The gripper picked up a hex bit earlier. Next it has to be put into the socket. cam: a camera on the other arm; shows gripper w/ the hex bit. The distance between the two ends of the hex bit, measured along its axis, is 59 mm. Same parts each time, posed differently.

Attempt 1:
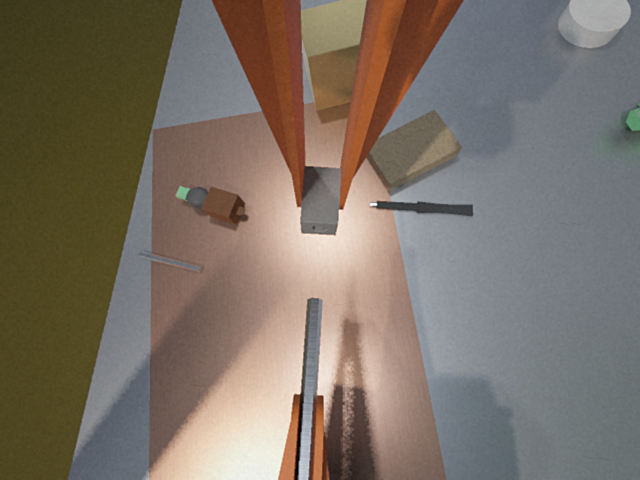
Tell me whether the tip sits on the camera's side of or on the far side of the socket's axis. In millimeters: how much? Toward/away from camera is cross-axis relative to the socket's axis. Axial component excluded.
camera's side, 3.3 mm

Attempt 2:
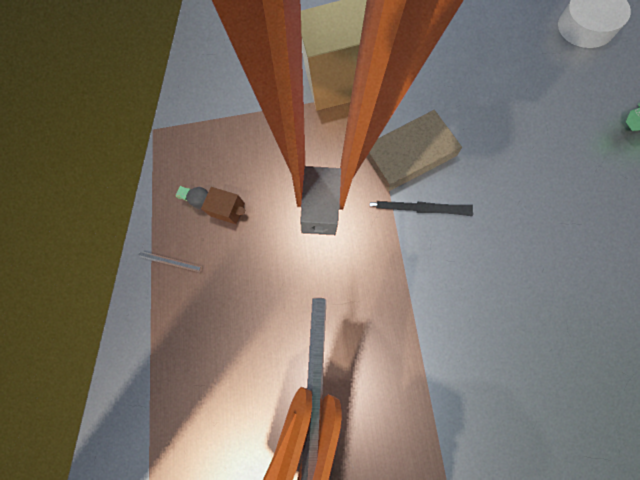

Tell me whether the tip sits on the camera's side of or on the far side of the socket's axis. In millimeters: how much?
far side, 0.1 mm

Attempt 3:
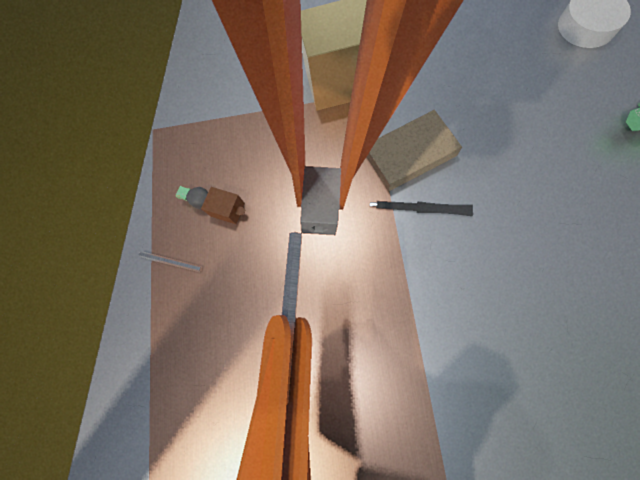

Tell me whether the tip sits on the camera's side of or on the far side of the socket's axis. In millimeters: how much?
camera's side, 1.4 mm

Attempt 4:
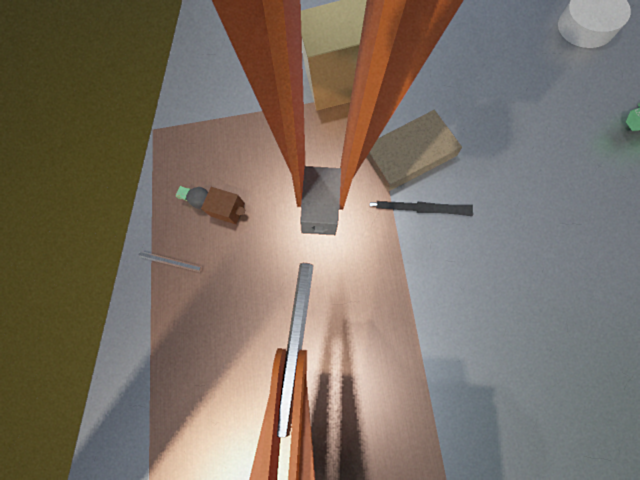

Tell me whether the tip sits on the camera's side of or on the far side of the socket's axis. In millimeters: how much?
far side, 1.2 mm

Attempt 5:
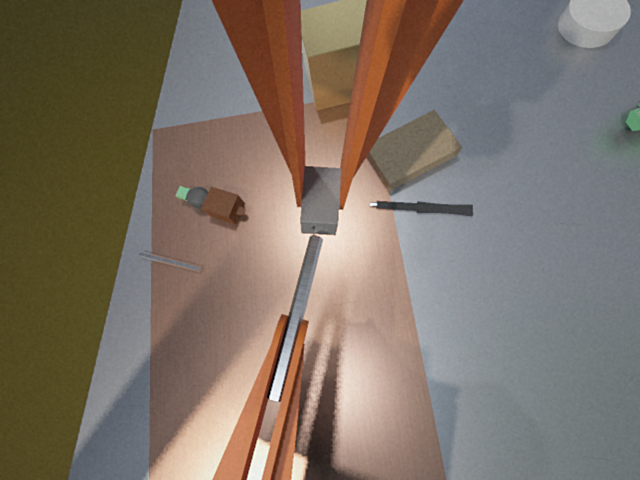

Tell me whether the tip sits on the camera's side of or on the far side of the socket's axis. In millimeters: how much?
camera's side, 1.1 mm

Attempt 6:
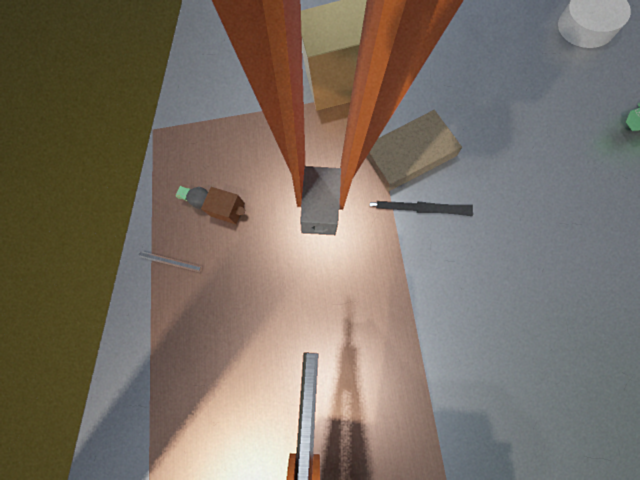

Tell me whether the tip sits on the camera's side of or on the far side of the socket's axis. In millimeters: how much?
0.0 mm

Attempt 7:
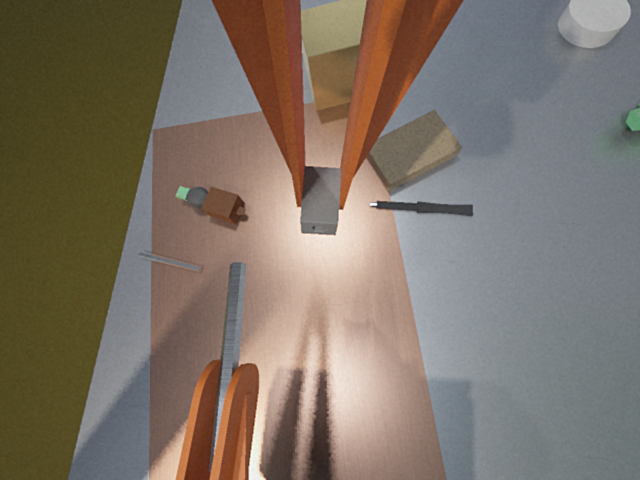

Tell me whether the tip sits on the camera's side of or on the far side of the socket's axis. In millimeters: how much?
camera's side, 8.3 mm

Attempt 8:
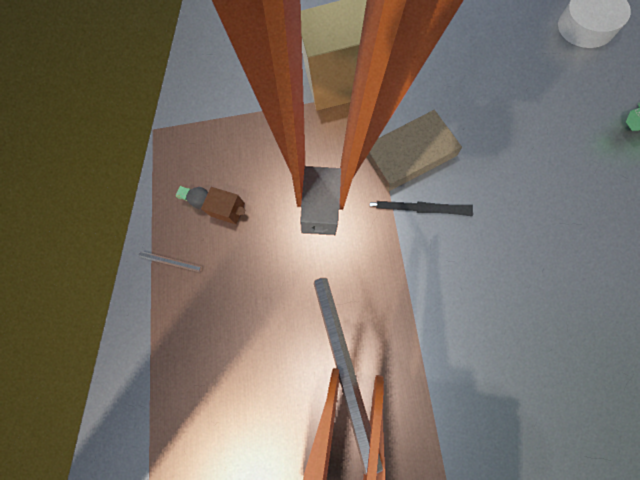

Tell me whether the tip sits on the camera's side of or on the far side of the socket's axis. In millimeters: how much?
camera's side, 4.8 mm
